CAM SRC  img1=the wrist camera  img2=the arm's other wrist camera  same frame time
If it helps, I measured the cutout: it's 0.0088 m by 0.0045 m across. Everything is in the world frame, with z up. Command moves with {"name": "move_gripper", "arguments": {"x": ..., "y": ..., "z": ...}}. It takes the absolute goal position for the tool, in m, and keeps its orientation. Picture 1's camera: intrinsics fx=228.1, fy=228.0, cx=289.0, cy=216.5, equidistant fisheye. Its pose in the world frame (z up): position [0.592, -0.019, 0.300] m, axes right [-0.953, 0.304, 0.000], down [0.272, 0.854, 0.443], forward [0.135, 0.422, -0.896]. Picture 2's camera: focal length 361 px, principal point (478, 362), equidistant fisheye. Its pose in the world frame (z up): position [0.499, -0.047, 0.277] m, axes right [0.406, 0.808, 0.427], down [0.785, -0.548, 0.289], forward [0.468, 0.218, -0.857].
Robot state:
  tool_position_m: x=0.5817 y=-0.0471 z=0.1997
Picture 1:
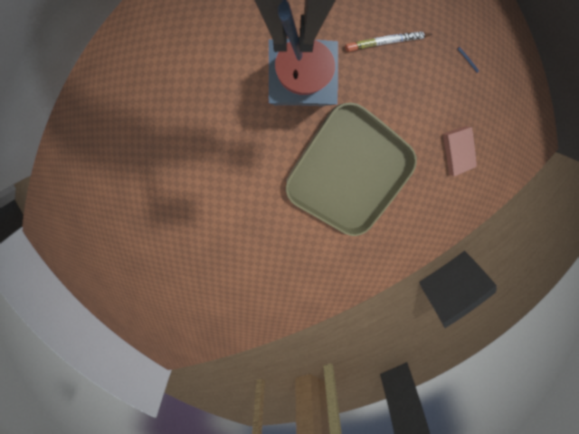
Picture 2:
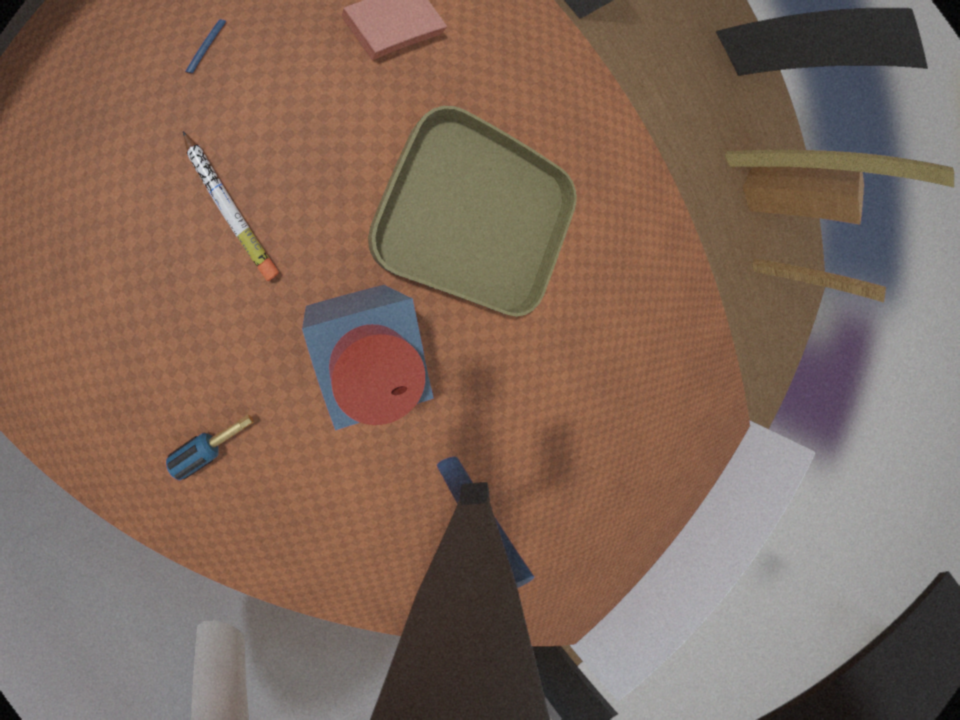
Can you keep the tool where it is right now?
{"name": "move_gripper", "arguments": {"x": 0.5817, "y": -0.0471, "z": 0.1997}}

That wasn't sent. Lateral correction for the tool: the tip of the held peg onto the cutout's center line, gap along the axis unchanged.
{"name": "move_gripper", "arguments": {"x": 0.5817, "y": -0.0472, "z": 0.1997}}
